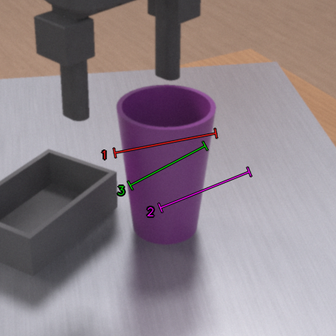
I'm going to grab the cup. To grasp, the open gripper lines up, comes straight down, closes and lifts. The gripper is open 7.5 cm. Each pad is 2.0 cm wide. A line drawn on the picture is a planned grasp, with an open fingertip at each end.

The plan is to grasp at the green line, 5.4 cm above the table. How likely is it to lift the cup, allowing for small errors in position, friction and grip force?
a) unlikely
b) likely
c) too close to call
b
